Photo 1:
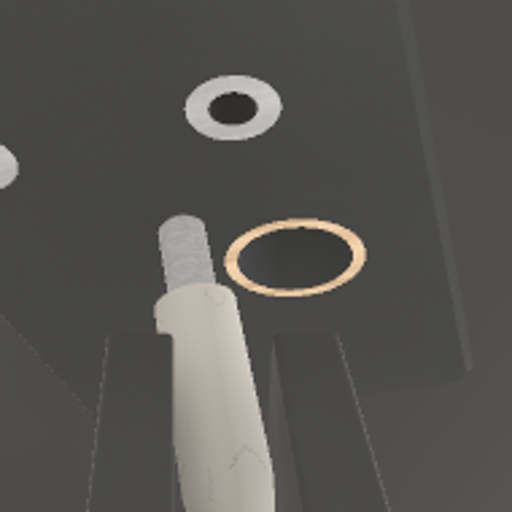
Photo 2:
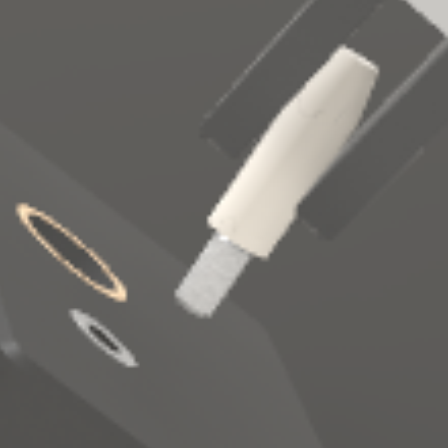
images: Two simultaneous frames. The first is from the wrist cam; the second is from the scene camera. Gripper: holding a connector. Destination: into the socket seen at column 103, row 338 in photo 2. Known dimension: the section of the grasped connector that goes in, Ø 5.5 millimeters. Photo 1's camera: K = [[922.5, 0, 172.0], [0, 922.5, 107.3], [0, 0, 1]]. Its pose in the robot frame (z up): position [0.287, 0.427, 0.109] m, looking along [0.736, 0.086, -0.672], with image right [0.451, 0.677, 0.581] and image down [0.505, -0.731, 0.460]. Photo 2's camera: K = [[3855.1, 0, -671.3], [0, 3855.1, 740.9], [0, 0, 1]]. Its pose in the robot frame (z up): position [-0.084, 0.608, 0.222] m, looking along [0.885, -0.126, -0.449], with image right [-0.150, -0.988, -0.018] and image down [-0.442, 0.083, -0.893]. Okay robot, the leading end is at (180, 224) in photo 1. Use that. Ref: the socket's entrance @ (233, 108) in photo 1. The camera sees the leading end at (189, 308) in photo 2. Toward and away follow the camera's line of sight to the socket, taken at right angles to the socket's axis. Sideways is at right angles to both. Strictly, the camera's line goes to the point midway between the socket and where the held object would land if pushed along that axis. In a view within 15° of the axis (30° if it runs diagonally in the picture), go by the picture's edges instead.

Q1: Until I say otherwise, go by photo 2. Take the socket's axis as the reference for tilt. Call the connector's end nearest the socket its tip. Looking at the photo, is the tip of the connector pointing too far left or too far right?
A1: It's pointing too far right.
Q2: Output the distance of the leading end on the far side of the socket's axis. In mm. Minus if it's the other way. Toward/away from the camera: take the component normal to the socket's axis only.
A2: +11.5
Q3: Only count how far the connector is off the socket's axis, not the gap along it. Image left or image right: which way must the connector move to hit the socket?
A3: Image left
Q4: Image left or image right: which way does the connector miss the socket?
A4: Image right
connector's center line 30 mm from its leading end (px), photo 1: (226, 476)
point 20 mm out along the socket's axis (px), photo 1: (241, 255)
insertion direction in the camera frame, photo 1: [0.00, -0.74, 0.67]
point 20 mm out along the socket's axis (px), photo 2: (208, 222)
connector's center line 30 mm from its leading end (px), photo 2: (321, 115)
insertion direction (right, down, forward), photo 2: [-0.60, 0.70, 0.39]
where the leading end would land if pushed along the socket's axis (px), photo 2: (147, 354)
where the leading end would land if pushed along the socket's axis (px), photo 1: (179, 169)
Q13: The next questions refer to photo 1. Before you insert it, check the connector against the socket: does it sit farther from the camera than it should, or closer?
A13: Farther
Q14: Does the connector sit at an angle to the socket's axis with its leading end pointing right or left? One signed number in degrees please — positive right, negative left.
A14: -8
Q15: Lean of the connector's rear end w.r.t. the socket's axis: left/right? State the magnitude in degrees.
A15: right, 8°
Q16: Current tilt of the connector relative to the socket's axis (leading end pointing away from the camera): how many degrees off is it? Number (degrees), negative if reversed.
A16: 0
